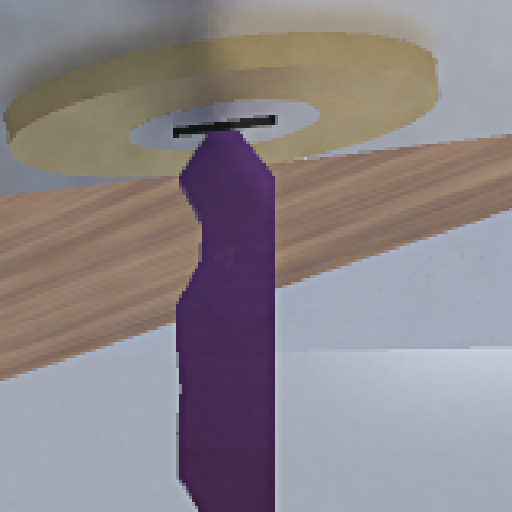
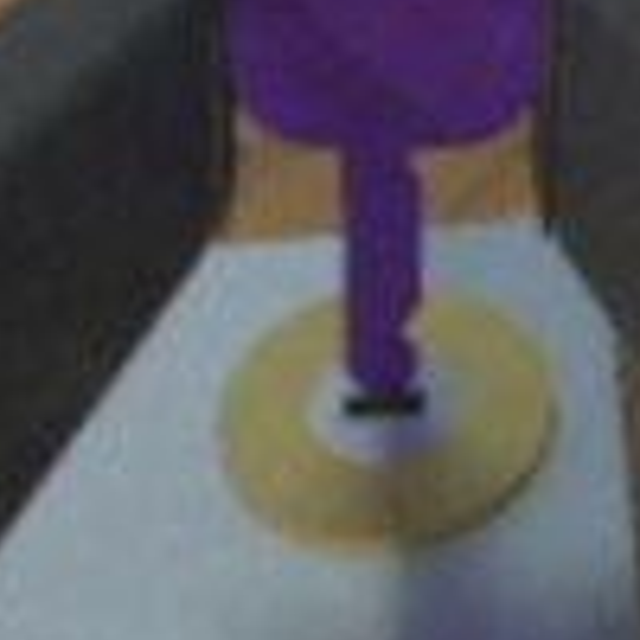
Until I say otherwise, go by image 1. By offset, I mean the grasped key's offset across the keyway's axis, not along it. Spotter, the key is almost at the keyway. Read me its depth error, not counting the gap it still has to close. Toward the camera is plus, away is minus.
-1.7 mm
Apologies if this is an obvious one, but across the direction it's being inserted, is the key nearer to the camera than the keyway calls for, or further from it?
further
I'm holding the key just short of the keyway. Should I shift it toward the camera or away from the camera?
I should shift it toward the camera.
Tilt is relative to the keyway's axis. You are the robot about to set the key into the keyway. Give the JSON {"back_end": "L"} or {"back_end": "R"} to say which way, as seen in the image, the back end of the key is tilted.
{"back_end": "L"}
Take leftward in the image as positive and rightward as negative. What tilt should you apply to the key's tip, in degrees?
7°
